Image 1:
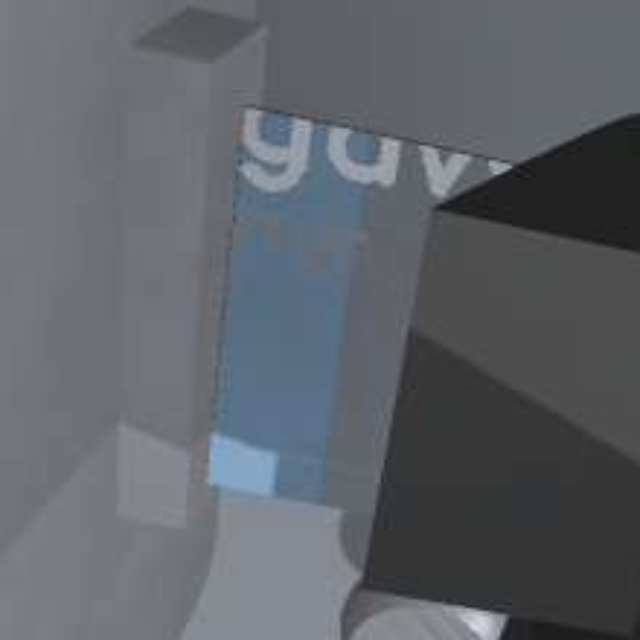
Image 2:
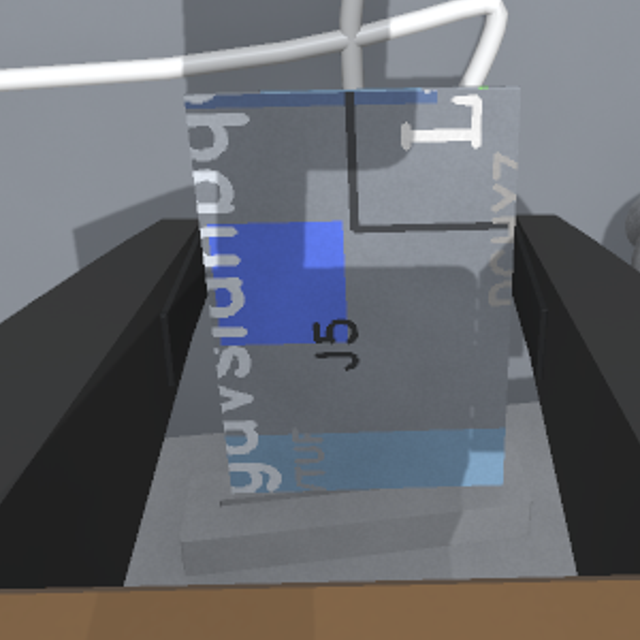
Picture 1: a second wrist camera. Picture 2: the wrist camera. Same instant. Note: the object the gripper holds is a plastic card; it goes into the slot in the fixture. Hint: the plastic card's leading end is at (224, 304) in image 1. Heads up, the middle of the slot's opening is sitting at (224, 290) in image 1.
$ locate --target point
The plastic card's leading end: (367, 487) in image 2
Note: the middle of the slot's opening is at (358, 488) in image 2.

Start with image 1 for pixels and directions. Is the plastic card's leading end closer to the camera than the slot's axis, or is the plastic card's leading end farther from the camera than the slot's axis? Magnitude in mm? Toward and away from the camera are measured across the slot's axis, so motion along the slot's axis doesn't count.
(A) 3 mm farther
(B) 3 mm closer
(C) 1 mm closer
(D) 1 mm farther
D
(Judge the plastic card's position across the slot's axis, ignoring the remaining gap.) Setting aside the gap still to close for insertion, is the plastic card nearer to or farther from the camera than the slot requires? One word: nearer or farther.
farther
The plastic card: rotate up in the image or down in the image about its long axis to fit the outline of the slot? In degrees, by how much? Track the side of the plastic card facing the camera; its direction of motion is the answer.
Down, 5°
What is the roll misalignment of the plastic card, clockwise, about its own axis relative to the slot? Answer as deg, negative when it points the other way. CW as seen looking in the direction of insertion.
5
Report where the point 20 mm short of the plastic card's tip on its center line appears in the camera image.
(382, 337)
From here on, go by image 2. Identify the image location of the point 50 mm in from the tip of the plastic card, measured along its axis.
(360, 277)
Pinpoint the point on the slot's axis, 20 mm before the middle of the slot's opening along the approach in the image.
(355, 409)
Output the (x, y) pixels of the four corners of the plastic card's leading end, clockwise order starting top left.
(239, 489), (495, 481), (495, 485), (239, 493)
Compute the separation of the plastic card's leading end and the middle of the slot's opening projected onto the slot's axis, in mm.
0 mm
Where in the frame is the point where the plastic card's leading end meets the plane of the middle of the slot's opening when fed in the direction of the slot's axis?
(367, 489)
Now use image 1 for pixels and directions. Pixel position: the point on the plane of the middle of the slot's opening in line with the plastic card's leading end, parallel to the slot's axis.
(221, 304)
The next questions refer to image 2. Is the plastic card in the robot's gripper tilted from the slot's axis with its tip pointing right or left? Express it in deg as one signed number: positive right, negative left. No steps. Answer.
1
